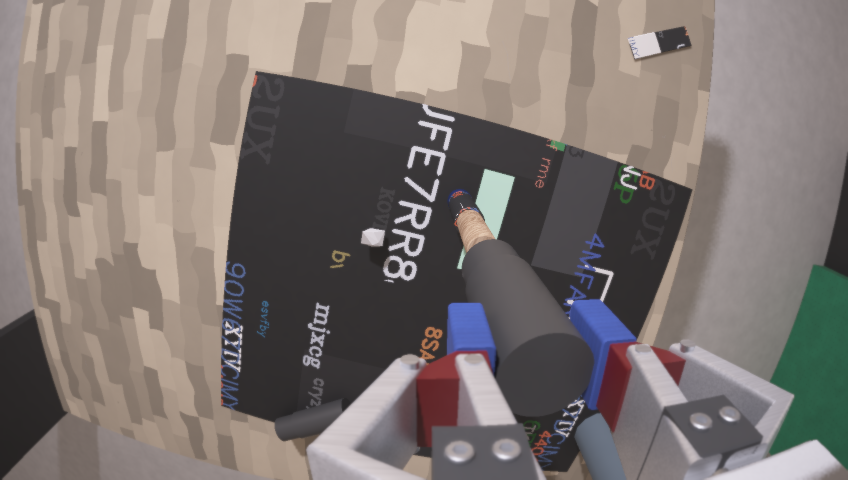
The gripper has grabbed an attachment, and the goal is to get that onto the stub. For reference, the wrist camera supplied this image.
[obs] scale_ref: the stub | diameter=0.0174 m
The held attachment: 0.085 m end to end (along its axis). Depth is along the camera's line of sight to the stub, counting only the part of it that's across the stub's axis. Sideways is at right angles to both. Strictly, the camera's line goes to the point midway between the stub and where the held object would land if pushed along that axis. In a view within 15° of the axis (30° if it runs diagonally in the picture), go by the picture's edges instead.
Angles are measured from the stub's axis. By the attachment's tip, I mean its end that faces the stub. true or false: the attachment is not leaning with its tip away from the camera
true
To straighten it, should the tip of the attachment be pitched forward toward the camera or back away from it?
The tip should be pitched back away from the camera.
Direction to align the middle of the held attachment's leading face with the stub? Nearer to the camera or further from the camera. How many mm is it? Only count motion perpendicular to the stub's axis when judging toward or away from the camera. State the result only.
0 mm
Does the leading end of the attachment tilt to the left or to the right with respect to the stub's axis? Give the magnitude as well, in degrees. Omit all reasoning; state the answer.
1° left
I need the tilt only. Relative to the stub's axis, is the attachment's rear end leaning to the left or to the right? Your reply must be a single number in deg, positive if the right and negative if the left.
+1
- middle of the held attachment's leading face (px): (490, 266)
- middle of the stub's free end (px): (484, 252)
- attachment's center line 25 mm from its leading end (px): (502, 289)
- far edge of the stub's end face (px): (490, 266)
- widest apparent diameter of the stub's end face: 34 px
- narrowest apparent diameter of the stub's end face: 32 px
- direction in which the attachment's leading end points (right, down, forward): [-0.05, -0.31, 0.95]
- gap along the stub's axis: 22 mm
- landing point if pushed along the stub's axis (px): (483, 252)
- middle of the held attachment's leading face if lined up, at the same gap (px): (490, 266)
